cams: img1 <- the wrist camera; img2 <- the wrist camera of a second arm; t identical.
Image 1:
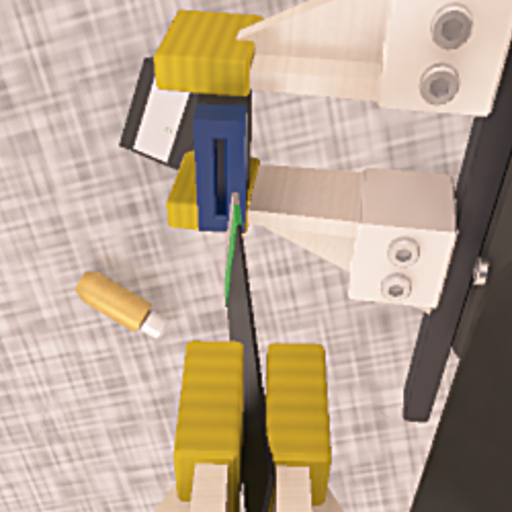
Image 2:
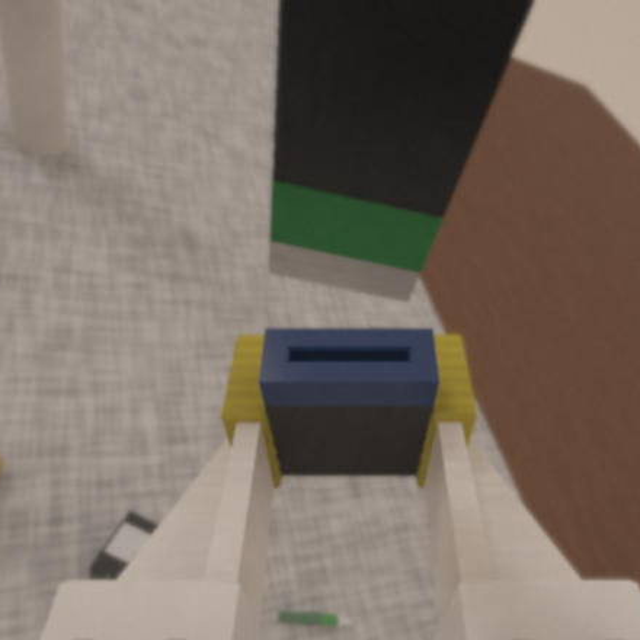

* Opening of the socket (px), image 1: (220, 180)
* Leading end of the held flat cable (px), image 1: (230, 233)
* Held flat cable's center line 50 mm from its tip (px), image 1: (256, 472)
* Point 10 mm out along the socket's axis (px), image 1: (215, 216)
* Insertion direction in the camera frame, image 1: [0.05, -0.76, 0.65]
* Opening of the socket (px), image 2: (349, 354)
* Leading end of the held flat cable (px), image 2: (339, 284)
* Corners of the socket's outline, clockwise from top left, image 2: (289, 348), (408, 348), (409, 359), (288, 359)
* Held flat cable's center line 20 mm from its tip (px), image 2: (390, 57)
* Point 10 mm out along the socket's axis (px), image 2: (349, 289)
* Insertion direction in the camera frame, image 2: [0.00, 0.57, 0.82]
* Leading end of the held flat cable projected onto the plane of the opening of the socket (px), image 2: (341, 371)
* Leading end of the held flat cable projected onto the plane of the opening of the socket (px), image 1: (235, 185)
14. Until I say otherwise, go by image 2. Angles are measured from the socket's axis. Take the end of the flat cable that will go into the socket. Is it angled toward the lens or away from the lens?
Away from the lens
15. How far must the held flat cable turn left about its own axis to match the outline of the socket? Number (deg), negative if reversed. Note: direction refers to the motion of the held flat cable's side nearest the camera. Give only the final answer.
-7
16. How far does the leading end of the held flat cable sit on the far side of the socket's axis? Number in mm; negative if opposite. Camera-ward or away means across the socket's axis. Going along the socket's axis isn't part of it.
-2.4
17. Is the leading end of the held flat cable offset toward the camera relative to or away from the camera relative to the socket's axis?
Toward
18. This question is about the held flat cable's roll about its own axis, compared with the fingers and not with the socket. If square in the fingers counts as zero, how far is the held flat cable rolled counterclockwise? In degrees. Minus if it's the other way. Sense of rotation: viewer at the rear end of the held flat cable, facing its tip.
-6
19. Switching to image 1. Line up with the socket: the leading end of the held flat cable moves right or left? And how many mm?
Left, 2.5 mm
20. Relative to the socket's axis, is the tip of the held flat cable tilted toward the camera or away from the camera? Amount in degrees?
Away, 10°
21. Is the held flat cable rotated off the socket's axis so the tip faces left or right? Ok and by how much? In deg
Left, 6°
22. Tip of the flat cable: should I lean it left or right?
Right.
